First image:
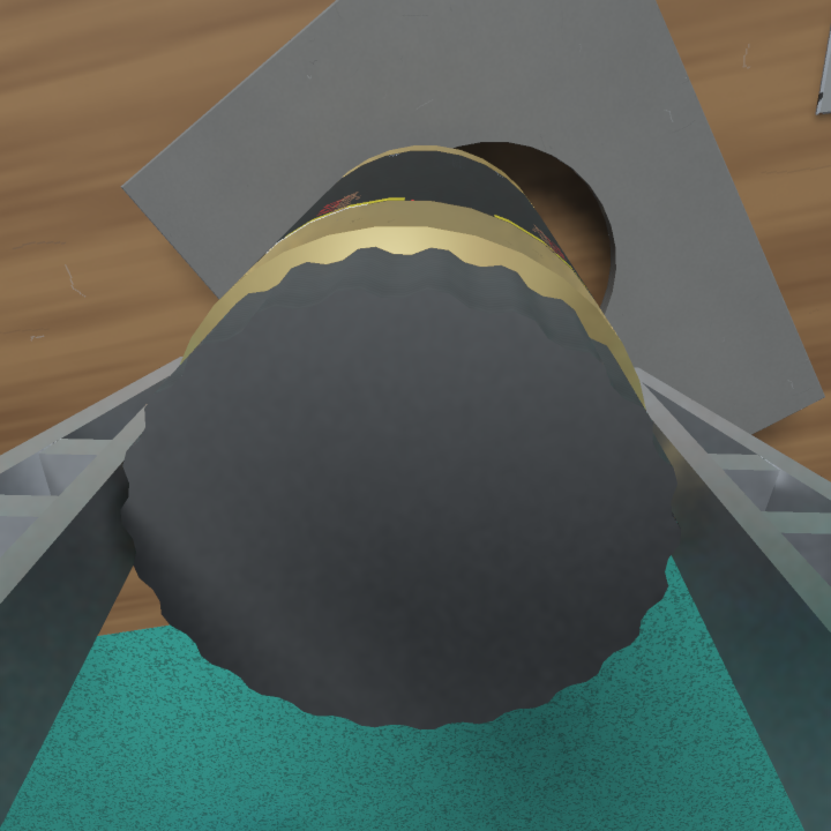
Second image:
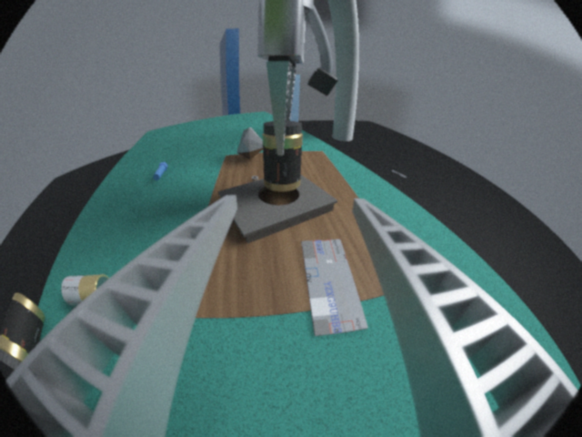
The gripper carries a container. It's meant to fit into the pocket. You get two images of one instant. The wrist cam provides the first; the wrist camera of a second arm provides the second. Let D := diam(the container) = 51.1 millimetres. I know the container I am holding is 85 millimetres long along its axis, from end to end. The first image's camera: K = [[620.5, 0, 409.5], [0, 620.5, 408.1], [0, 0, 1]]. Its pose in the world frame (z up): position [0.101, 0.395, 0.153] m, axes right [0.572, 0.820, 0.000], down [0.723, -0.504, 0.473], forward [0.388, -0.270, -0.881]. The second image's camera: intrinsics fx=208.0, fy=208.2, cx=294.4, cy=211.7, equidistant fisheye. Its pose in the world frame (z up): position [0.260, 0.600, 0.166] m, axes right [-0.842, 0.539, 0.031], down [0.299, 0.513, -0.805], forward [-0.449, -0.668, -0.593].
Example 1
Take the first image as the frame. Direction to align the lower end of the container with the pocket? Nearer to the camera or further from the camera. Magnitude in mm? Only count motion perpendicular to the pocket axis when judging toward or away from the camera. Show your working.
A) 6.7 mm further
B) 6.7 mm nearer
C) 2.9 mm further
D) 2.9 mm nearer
The first image: leading end at (424, 276), pocket at (486, 280)
The second image: leading end at (282, 184), pocket at (278, 193)
Let g be the gap along the axis, d the offset away from the first image's camera, and s the offset to the right in the first image
s ≈ -12.6 mm
In the first image it looks -5.7 mm out along the axis: 0.31 g + 0.94 d + 0.14 s = -5.7
In the second image it looks 13.5 mm out along the axis: 0.85 g - 0.07 d - 0.51 s = 13.5
Solving: g = 7.8 mm, d = -6.7 mm
Answer: A

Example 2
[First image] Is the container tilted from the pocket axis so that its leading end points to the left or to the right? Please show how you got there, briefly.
Leading end at (424, 276)
50 mm back along its center line: (413, 380)
If it were straight, that would be at (432, 379)
The difference has a component of 18.3 px to the left
At about 7.21 px/mm, that's 18.3 / 7.21 = 2.5 mm
Its back end leans asin(2.5 / 50) = 3° that way, so its leading end points to the right
Answer: right
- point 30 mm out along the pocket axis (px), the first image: (504, 329)
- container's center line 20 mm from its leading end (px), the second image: (282, 170)
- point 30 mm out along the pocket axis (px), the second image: (278, 173)
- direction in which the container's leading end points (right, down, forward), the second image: [-0.03, 0.83, 0.55]
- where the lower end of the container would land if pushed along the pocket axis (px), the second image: (282, 188)
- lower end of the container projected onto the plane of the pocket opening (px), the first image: (424, 266)

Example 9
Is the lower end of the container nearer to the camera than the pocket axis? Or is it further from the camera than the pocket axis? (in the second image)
further

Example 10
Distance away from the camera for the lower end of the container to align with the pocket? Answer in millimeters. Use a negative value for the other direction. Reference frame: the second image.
-13.4

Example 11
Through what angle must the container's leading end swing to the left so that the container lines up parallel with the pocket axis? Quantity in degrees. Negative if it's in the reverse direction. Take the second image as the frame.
0
